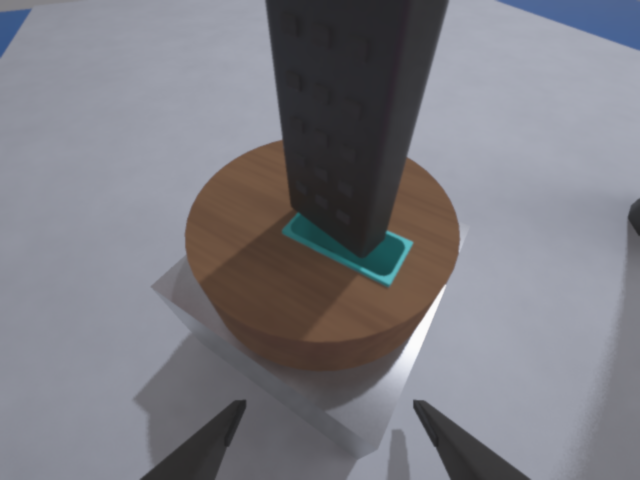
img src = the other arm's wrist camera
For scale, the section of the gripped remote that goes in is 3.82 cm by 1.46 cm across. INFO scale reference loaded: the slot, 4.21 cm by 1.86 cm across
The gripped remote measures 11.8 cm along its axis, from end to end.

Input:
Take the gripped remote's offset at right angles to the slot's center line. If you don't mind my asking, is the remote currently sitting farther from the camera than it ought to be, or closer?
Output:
farther
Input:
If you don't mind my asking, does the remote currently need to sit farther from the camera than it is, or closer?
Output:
closer
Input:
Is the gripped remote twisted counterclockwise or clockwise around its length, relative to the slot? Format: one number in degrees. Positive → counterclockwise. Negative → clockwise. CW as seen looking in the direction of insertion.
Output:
-12
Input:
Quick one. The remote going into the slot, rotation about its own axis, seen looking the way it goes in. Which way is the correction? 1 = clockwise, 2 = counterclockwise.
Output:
2
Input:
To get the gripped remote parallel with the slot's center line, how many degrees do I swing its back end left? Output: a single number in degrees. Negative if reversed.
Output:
0
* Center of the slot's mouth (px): [346, 236]
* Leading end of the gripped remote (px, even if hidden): [335, 222]
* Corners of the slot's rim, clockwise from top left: [312, 200], [408, 243], [387, 280], [286, 229]
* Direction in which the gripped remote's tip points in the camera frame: [0.01, 0.61, 0.79]
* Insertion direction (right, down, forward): [0.01, 0.63, 0.78]
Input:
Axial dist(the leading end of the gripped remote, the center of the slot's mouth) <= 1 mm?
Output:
Yes
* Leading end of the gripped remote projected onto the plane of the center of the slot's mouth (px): [335, 223]
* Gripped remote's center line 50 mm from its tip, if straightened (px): [342, 93]
